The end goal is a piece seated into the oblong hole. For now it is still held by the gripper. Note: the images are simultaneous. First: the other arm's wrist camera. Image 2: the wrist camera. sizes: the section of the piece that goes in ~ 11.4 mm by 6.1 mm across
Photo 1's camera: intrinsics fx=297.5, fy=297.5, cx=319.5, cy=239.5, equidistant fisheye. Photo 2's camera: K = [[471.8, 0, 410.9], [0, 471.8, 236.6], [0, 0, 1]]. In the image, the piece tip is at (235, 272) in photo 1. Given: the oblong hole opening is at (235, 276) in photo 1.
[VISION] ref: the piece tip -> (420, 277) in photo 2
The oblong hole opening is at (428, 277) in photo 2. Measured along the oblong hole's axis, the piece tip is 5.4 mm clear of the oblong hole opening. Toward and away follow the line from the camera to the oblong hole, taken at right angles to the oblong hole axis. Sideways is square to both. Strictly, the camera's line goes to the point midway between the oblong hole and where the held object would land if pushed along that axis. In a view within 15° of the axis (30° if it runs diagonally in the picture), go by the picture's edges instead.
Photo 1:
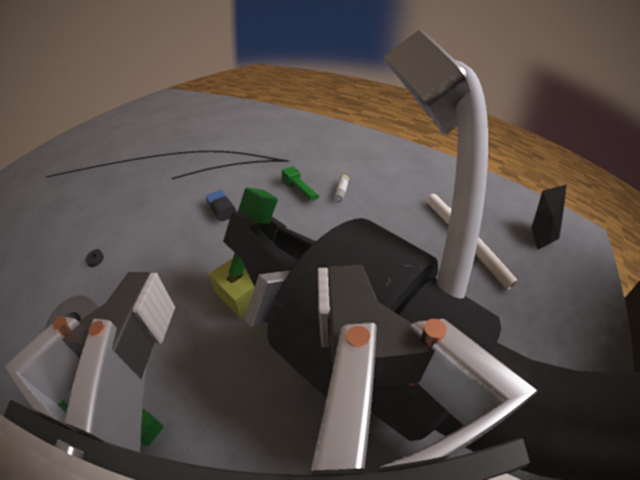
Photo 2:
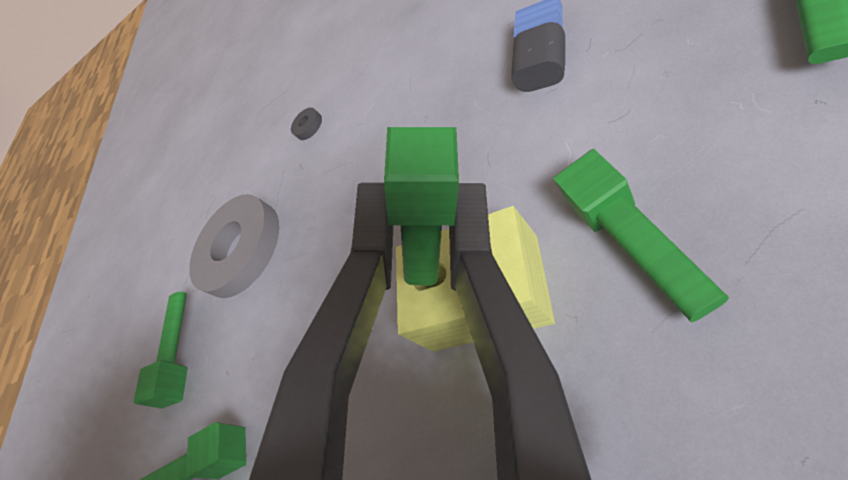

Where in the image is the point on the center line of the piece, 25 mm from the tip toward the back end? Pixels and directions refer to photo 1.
(245, 241)
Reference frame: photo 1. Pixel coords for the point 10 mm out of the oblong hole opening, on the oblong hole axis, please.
(232, 266)
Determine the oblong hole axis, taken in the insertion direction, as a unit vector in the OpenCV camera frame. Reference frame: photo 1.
[-0.04, 0.73, 0.68]
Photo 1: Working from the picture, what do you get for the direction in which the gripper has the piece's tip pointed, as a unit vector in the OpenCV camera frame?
[-0.37, 0.88, 0.28]
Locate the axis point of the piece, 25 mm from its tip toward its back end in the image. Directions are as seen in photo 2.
(421, 236)
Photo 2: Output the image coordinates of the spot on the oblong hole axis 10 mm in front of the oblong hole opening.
(413, 265)
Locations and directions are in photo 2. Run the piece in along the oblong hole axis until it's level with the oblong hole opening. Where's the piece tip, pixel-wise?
(429, 283)
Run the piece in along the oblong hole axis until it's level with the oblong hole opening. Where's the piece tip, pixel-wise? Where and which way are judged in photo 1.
(236, 277)
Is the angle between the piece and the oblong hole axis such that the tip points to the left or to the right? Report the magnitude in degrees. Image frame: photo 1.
27° left
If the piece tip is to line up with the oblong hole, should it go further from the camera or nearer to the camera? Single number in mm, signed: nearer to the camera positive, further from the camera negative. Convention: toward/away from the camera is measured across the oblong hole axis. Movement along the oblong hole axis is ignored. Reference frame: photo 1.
-2.0
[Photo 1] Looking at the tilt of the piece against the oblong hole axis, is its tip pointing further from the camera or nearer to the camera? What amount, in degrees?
16° nearer
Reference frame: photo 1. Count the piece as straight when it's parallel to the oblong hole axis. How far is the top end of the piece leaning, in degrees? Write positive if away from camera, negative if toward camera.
+16°
